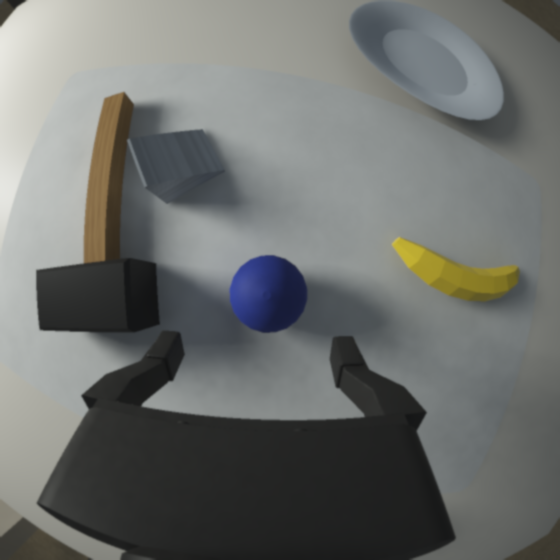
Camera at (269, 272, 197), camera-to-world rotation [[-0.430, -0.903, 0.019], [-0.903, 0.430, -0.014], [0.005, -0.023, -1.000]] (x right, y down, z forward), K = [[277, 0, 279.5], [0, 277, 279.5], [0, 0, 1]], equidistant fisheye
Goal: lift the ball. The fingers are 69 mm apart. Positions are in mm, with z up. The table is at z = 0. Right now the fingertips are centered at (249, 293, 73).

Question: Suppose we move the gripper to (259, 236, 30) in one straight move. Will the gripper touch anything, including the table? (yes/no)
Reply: yes

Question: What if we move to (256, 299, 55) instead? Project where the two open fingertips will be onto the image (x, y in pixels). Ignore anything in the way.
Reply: (179, 328) and (308, 333)
